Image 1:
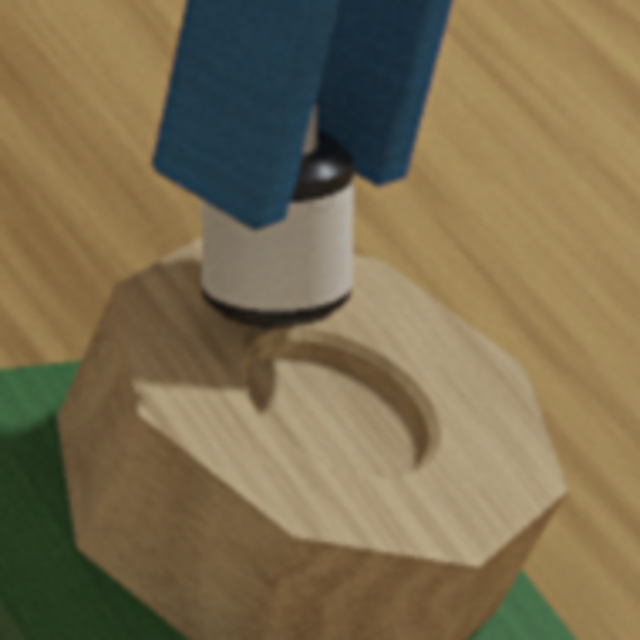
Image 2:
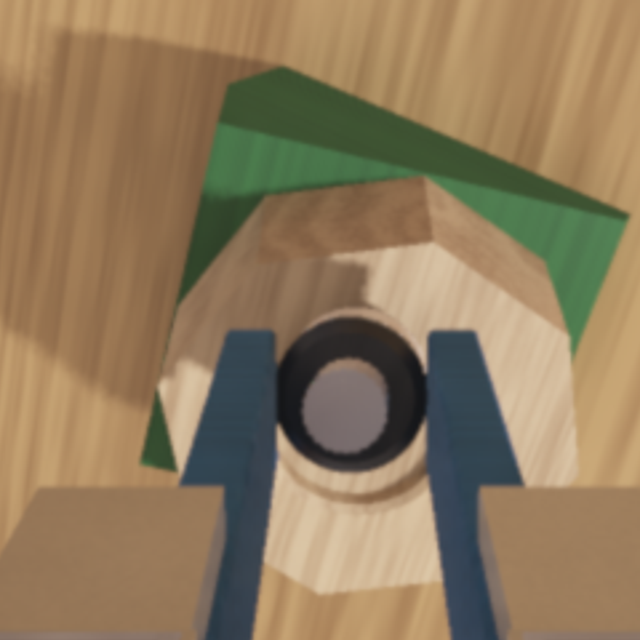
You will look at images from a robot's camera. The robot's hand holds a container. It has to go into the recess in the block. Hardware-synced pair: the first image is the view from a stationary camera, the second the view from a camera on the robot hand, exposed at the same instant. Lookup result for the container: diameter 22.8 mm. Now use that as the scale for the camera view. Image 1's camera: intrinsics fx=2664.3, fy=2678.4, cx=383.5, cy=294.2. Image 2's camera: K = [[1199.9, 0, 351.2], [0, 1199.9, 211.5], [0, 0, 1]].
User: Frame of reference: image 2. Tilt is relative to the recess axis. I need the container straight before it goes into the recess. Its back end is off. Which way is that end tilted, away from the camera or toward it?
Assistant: Toward the camera.
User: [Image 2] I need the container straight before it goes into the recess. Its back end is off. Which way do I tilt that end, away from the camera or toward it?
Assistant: Away from the camera.
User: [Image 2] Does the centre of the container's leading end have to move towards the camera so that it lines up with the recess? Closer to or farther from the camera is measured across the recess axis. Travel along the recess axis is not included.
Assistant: No
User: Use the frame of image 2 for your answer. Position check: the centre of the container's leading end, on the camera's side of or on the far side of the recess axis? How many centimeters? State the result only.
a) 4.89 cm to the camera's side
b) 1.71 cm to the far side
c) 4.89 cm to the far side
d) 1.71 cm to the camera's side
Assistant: d
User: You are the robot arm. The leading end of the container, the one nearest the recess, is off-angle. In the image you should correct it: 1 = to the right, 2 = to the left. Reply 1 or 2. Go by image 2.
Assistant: 2
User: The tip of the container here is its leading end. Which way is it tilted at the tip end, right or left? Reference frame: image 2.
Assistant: right
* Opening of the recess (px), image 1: [342, 400]
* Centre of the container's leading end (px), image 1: [277, 304]
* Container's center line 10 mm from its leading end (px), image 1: [277, 243]
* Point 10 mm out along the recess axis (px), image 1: [367, 351]
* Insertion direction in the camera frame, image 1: [-0.39, 0.75, 0.54]
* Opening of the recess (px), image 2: [358, 440]
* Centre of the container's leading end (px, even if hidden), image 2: [357, 374]
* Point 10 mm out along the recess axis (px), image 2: [358, 476]
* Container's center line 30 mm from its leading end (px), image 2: [347, 402]
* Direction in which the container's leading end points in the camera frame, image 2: [0.05, 0.01, 1.00]
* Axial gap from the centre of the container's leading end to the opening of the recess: 0.53 cm
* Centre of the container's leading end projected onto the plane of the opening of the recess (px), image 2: [357, 357]
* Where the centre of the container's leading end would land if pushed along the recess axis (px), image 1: [264, 330]
